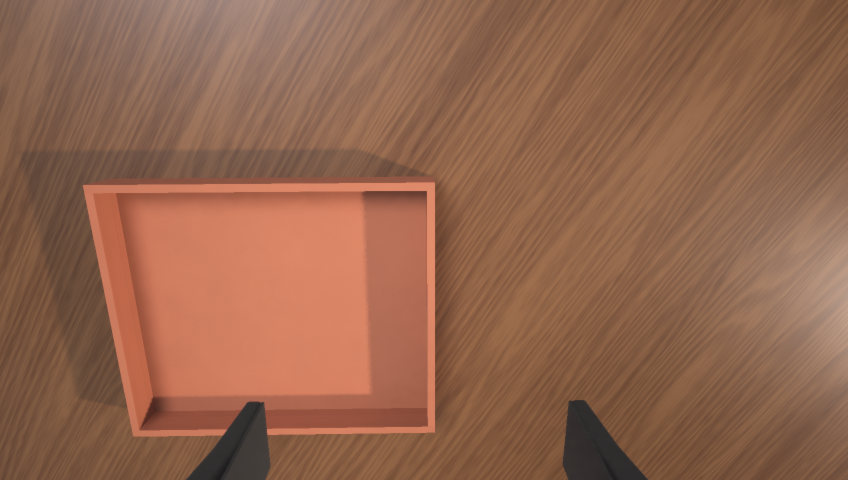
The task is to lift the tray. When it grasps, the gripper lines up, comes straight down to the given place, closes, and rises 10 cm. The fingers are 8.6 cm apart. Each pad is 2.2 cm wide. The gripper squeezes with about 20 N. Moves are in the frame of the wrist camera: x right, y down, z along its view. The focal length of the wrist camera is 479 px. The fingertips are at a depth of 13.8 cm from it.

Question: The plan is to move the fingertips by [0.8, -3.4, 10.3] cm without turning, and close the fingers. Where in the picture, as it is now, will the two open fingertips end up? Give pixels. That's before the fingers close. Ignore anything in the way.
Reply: [350, 284] and [520, 284]

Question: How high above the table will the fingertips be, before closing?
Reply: 2.5 cm

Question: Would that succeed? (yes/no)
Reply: no
